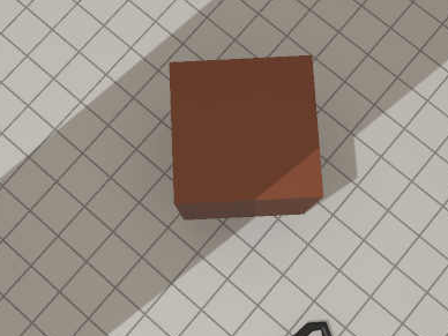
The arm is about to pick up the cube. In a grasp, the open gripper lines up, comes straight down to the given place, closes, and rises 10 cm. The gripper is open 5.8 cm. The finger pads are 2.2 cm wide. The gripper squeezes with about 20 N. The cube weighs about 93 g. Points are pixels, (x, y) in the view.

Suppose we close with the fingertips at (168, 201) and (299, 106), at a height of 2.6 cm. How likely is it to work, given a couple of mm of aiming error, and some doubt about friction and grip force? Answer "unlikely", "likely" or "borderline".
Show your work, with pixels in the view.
Way in: a finger hits the cube at (315, 96).
Answer: unlikely
